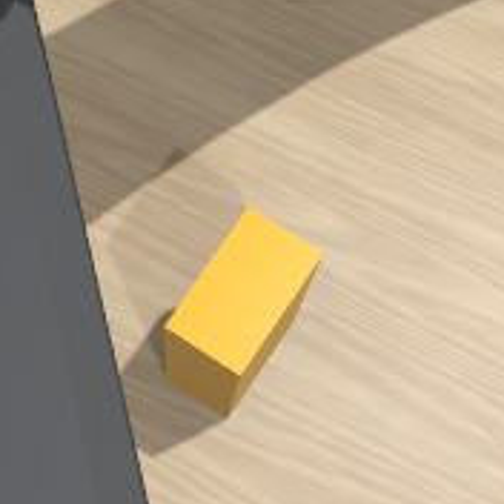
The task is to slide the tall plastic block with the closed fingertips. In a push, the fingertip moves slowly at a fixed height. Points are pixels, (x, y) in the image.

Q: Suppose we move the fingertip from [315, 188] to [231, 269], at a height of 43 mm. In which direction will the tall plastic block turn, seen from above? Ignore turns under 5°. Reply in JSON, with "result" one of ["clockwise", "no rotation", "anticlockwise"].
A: {"result": "anticlockwise"}
